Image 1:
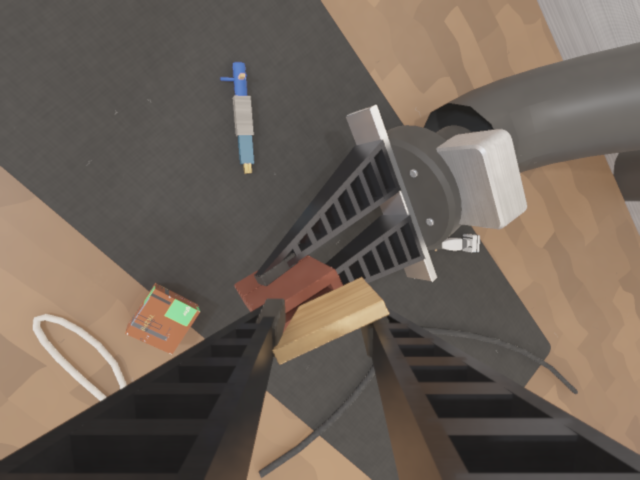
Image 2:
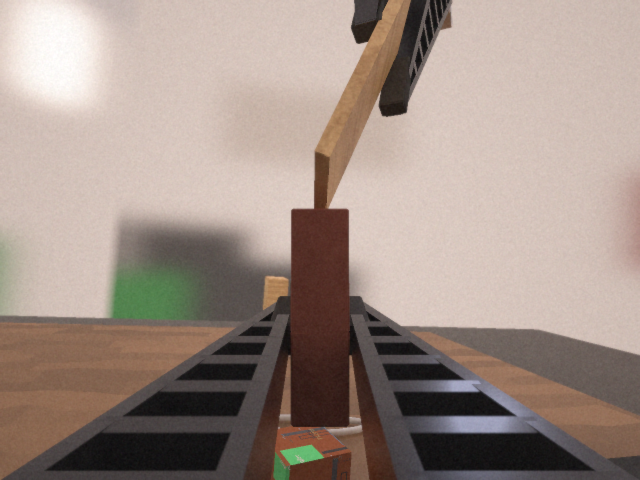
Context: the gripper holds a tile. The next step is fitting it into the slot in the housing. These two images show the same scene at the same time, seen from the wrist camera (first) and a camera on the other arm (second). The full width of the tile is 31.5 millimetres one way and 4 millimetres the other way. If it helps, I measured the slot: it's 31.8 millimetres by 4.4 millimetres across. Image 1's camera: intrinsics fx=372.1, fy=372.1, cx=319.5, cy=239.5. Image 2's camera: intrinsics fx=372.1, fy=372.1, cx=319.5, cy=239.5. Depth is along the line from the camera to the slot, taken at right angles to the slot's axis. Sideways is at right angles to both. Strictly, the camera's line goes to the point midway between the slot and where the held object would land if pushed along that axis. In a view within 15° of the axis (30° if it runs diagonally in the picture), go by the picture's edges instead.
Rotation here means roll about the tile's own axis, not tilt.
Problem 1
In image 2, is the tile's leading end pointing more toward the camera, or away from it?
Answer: Toward

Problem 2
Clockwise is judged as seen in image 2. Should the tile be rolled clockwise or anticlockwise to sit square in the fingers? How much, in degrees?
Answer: 25 degrees anticlockwise
